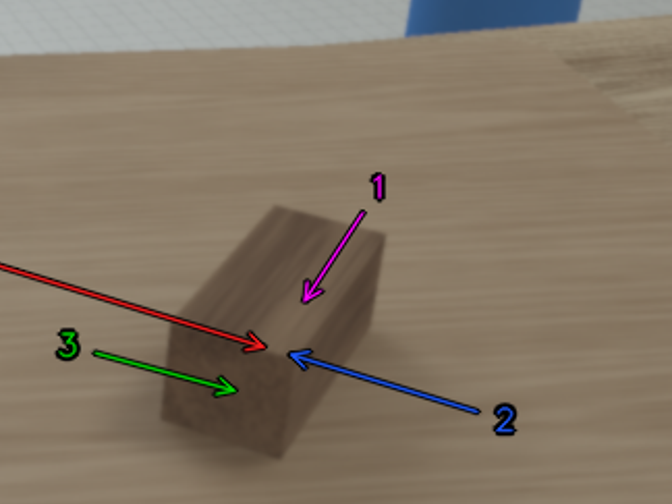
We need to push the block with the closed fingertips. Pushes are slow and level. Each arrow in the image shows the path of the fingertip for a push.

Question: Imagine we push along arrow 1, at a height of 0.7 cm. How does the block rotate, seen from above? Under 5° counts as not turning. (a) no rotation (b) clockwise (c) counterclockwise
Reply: a
